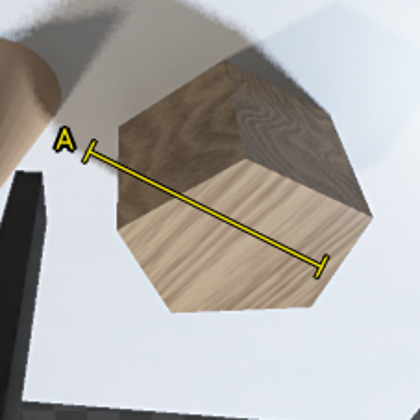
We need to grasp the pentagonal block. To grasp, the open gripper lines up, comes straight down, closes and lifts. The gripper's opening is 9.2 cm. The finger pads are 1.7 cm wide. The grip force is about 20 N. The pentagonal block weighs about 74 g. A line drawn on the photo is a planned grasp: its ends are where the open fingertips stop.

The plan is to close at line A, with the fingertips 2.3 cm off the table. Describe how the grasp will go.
It's held firmly, and lifts cleanly.
